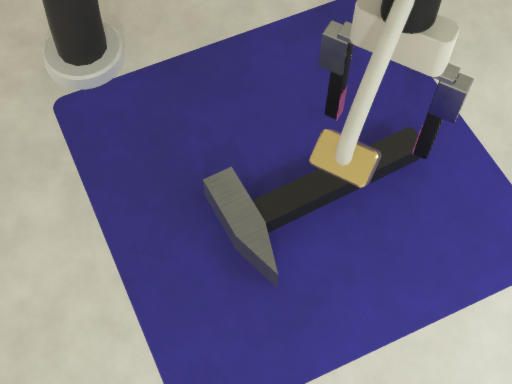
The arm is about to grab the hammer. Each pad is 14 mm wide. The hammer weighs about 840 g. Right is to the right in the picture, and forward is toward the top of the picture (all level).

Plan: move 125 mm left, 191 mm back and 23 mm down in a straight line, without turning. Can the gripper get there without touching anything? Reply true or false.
true
